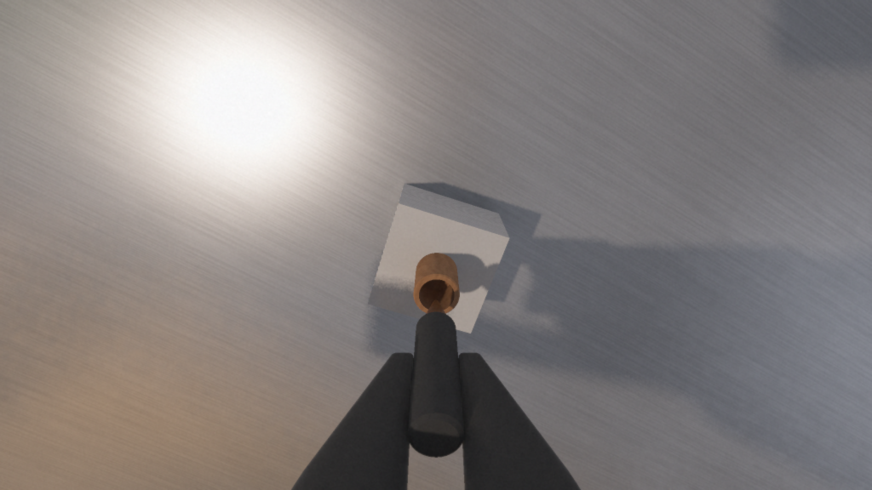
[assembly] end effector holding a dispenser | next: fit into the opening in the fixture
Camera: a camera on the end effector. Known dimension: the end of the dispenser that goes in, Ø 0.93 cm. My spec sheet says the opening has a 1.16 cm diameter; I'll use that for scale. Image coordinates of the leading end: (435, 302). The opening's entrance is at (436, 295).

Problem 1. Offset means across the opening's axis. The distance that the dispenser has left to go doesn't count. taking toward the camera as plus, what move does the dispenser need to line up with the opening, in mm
+1.2 mm

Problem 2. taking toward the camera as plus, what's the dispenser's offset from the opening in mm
-1.2 mm
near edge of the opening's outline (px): (436, 279)
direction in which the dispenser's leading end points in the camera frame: [0.00, -0.35, 0.94]
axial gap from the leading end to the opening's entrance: 2.5 mm
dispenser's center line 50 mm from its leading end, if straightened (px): (435, 409)
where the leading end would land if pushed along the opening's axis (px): (435, 298)
